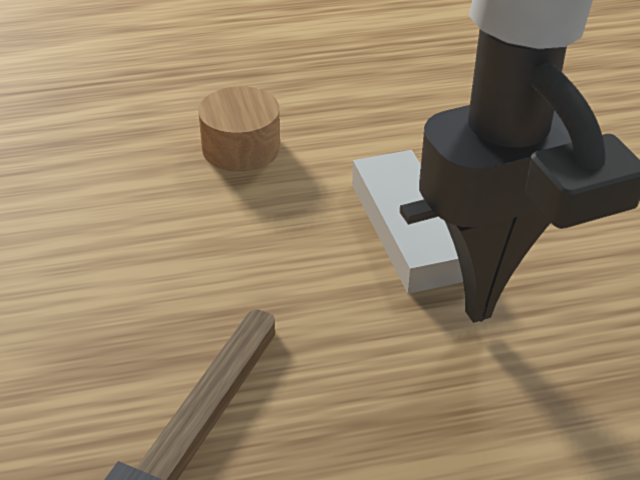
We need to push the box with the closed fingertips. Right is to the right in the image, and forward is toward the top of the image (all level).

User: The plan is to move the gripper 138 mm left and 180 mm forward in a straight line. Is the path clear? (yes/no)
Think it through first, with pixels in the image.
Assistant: Path of the gripper's tip: (477, 316) to (261, 139)
Height above the table: 9 mm to 9 mm
After 34 mm, a finger hits the box at (446, 260).
Answer: no
